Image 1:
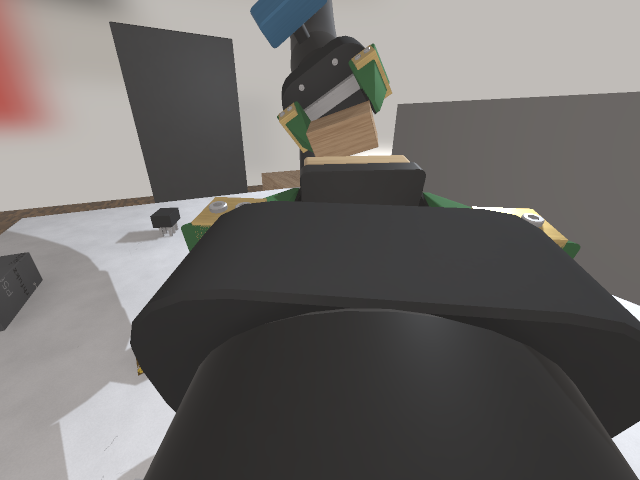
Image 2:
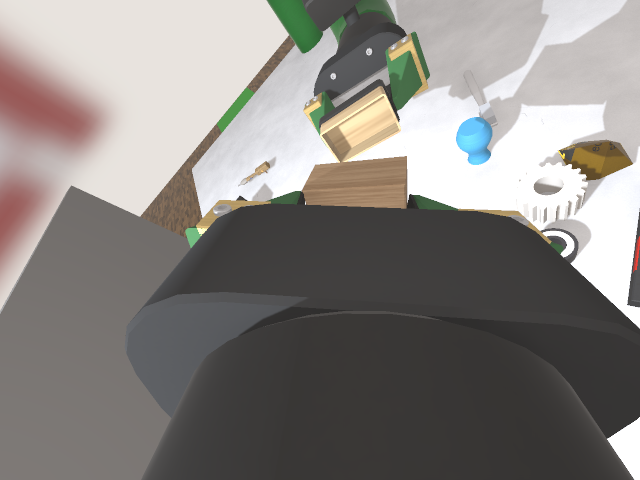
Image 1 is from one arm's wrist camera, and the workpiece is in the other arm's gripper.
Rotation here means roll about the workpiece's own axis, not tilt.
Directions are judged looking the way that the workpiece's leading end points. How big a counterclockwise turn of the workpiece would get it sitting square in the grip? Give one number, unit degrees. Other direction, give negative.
-12

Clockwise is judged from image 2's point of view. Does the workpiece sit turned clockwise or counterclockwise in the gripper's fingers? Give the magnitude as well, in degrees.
Counterclockwise, 12 deg
